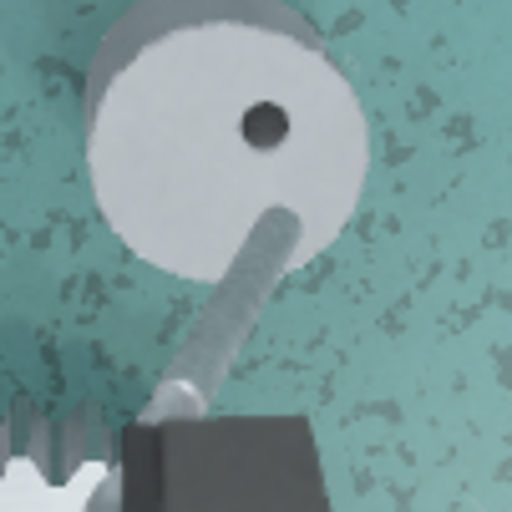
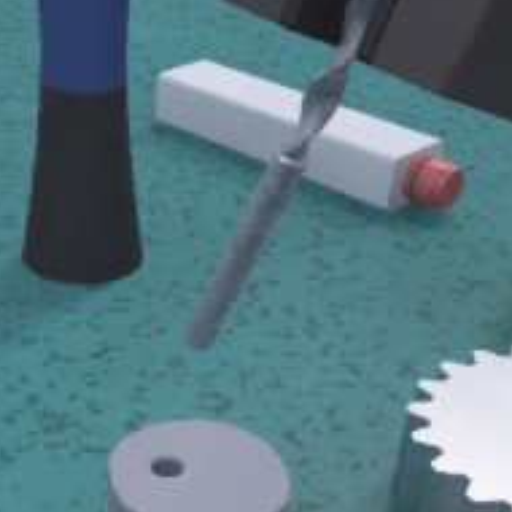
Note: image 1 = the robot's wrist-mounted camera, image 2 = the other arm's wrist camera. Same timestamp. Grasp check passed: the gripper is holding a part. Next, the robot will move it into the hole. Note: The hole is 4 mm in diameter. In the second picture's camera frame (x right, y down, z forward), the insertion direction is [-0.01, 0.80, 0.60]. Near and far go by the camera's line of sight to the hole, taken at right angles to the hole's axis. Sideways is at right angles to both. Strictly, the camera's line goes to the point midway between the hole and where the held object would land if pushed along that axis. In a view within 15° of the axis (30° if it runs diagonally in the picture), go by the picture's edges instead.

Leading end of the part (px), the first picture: (280, 225)
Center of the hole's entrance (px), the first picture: (265, 127)
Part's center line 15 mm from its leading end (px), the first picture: (228, 316)
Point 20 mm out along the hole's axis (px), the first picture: (297, 202)
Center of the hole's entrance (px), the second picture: (167, 466)
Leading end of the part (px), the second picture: (196, 341)
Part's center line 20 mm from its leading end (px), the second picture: (264, 209)
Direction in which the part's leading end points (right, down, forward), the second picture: [-0.28, 0.60, 0.75]
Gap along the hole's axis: 17.6 mm
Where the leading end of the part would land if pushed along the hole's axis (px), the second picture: (187, 463)
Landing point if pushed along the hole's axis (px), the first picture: (254, 157)

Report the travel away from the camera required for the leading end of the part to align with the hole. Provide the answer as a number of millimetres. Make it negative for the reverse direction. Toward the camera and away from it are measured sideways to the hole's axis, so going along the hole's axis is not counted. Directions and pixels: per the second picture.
-0.9

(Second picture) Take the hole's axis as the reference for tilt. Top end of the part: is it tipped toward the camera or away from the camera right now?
toward

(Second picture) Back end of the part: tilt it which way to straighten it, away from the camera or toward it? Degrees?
Away from the camera, 13°

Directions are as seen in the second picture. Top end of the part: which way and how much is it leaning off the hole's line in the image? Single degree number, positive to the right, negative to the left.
17°
